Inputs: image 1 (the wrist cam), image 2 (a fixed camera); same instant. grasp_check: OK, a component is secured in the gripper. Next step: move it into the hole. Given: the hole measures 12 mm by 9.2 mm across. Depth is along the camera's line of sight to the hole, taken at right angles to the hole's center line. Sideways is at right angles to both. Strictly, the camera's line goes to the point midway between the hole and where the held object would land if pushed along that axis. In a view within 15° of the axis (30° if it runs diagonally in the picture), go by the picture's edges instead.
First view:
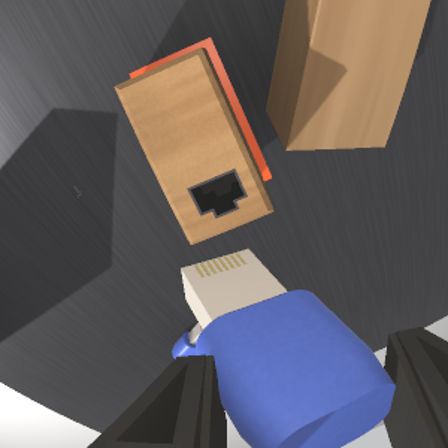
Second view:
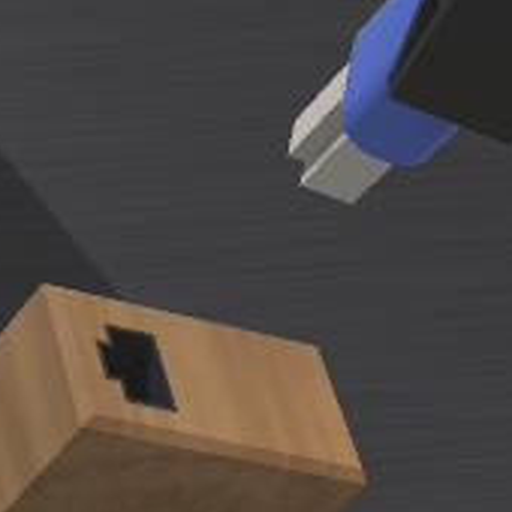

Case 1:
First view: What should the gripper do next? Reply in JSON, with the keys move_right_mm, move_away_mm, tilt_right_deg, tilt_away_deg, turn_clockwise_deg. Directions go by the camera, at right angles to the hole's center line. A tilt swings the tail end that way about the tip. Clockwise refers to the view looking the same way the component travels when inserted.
{"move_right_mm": 0.0, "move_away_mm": 0.0, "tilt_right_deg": -22, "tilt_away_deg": -7, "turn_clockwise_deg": -18}
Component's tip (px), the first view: [216, 273]
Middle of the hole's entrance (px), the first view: [217, 192]
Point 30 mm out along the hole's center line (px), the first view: [216, 241]
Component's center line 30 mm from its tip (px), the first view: [317, 405]
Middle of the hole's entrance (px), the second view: [140, 367]
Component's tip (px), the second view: [333, 155]
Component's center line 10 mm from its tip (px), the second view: [371, 116]
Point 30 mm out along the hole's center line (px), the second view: [272, 222]
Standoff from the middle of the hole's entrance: 42.5 mm
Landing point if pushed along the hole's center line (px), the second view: [139, 367]
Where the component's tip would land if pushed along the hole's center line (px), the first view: [217, 192]
